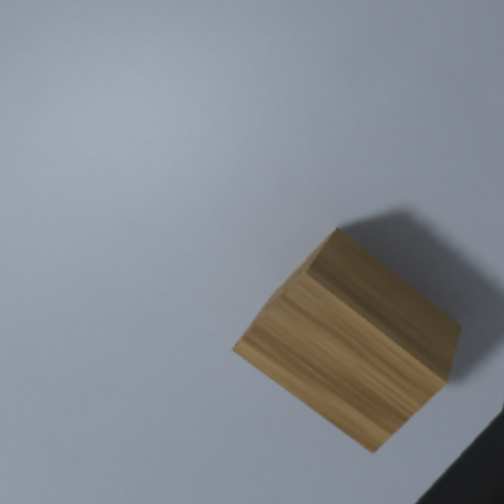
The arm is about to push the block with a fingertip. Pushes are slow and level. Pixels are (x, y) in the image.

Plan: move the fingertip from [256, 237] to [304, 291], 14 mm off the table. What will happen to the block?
It slides along with almost no turn.
